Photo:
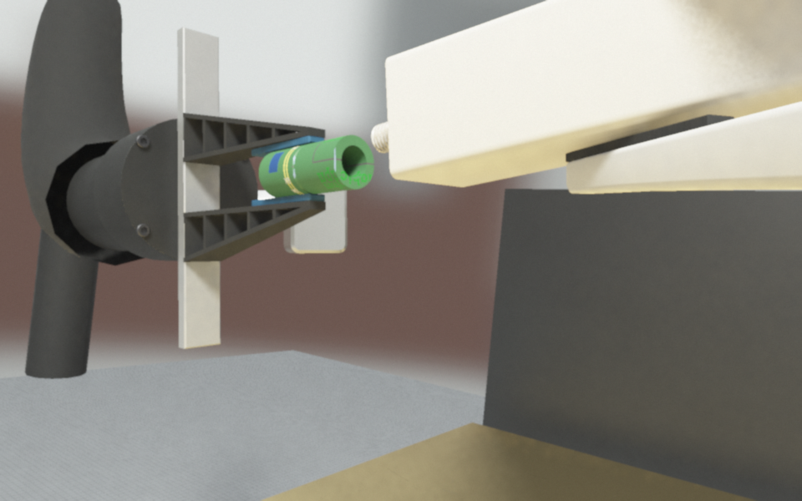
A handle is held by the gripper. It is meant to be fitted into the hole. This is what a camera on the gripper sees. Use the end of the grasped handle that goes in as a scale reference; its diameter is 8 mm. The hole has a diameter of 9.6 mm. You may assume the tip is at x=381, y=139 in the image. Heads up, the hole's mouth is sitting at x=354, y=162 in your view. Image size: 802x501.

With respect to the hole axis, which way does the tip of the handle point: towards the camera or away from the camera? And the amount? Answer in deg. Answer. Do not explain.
towards, 1°
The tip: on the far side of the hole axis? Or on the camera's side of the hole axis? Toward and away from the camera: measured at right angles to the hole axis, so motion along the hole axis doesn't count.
far side
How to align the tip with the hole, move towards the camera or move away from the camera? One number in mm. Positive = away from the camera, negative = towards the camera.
-1.6
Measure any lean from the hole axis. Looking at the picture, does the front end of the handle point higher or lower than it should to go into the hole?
lower
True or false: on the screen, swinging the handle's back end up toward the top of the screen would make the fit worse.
True
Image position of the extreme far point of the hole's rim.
x=366, y=159
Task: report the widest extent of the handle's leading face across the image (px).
28 px
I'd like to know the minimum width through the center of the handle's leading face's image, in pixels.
19 px
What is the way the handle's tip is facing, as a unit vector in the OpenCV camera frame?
[-0.72, 0.06, 0.70]
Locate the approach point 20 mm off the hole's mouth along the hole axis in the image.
x=404, y=153
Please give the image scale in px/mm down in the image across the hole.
3.5
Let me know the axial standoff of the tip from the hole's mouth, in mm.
10.9 mm
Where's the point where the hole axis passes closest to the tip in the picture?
x=380, y=157
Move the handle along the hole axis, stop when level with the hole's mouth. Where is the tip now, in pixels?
x=354, y=144
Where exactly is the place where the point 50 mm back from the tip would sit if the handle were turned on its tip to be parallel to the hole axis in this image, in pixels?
x=543, y=105
